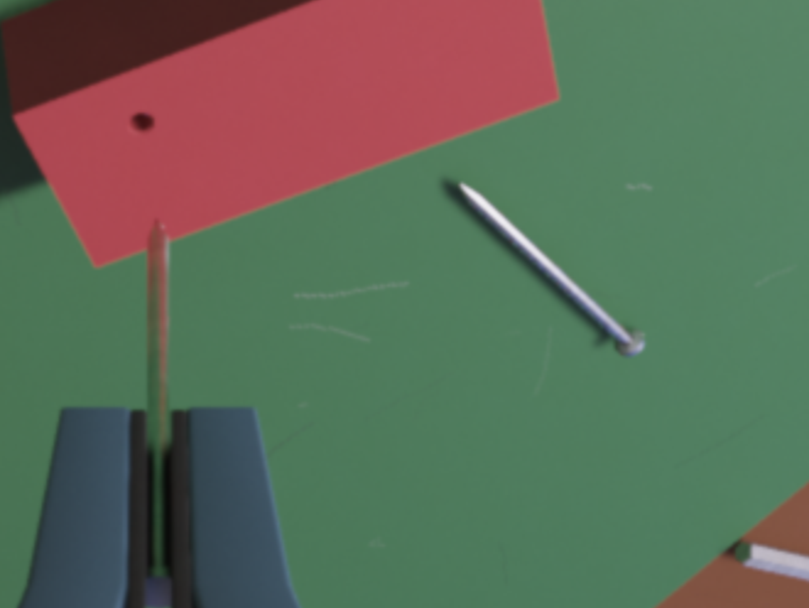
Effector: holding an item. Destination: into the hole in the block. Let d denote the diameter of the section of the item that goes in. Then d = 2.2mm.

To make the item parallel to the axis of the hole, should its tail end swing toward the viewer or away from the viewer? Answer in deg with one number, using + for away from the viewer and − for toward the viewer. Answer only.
2
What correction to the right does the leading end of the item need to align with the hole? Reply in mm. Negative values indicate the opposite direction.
0.5
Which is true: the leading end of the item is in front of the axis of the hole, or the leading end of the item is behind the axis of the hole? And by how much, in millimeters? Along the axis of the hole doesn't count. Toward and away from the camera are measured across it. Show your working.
Leading end at (157, 219), hole at (140, 123)
Gap along the axis ≈ 13.3 mm
Pushed straight in, it lands at (140, 143)
Its miss has a component of 19.5 px away from the viewer
Scale that way ≈ 6.88 px/mm
Offset = 19.5 / 6.88 = 2.8 mm
Answer: 2.8 mm behind
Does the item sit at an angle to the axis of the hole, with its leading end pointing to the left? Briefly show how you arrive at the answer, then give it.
Leading end at (157, 219)
30 mm back along its center line: (158, 424)
If it were straight, that would be at (202, 423)
The difference has a component of 43.7 px to the left
At about 10.46 px/mm, that's 43.7 / 10.46 = 4.2 mm
Its tail end leans asin(4.2 / 30) = 8° that way, so its leading end points to the right
Answer: No
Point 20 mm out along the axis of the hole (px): (167, 239)
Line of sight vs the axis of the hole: 38°
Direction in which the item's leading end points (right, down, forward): [0.00, -0.72, 0.70]
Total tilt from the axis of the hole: 8°
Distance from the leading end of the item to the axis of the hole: 2.9 mm
